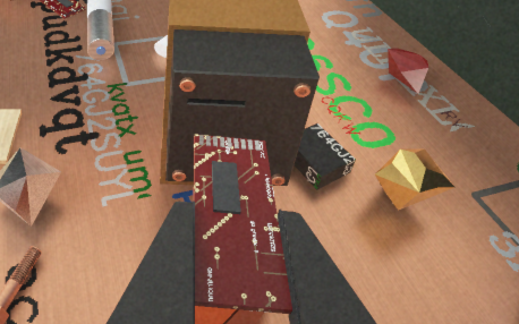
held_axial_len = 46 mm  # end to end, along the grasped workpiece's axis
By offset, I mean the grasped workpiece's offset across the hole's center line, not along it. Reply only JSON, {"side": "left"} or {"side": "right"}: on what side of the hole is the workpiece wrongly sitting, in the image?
{"side": "right"}
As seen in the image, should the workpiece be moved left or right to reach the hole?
Left
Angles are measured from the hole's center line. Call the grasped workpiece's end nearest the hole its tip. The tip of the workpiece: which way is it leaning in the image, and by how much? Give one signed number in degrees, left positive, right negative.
-2°
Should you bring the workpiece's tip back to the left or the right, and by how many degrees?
The left, 2°
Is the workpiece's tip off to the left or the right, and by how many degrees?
The right, 2°
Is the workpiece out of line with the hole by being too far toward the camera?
Yes
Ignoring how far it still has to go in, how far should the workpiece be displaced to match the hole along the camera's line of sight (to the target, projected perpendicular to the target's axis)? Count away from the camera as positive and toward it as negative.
+18.4 mm
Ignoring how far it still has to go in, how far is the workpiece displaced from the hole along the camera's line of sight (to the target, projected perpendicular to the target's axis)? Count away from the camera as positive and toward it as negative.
-18.4 mm
